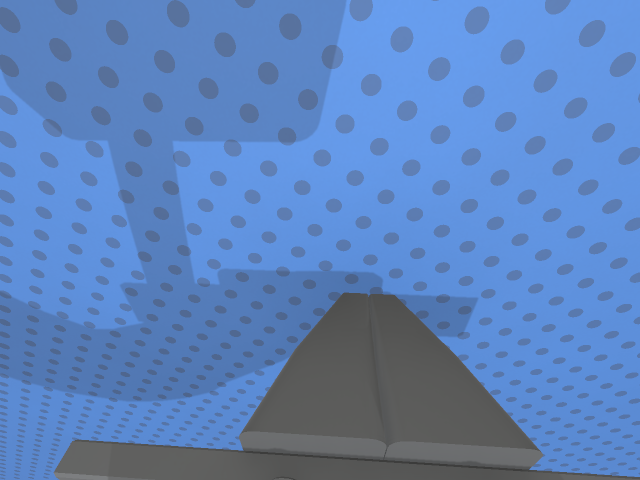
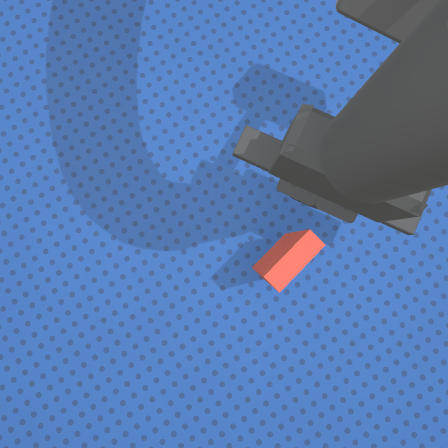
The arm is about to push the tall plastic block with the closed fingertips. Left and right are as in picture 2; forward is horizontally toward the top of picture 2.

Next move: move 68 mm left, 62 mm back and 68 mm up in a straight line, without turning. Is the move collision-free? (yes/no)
no
